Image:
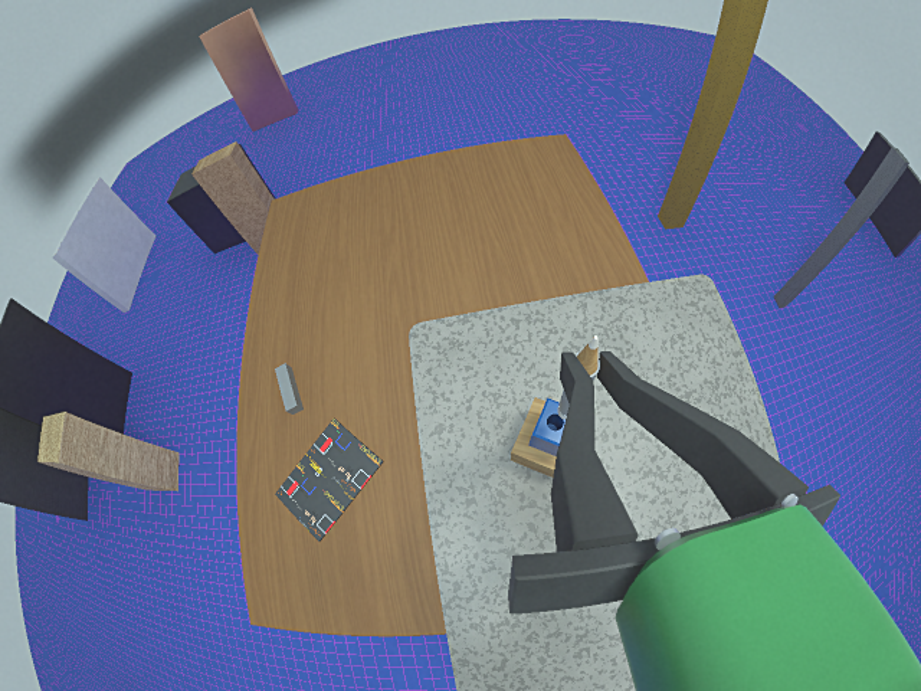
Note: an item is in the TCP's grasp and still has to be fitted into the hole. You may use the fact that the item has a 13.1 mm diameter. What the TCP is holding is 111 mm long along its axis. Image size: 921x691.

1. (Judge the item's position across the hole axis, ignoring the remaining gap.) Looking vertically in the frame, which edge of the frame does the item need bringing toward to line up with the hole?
The top edge
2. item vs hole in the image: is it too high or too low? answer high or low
low
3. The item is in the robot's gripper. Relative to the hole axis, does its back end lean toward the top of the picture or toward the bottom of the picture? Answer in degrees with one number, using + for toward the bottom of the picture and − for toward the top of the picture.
0
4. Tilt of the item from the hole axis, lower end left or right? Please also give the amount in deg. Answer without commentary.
3° right
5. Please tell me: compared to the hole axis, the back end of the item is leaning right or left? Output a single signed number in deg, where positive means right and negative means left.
-3
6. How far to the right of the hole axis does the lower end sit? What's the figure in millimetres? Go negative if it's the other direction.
1
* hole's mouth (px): (555, 422)
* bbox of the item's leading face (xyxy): [558, 402, 575, 418]
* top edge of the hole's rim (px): (554, 413)
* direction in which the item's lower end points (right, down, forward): [0.17, 0.42, 0.89]
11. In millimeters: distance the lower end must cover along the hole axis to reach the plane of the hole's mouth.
Can't tell exactly from nearly end-on: probably 43 to 74 mm. A look from the side would help.
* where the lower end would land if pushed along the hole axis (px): (556, 427)
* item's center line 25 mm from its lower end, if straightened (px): (573, 400)
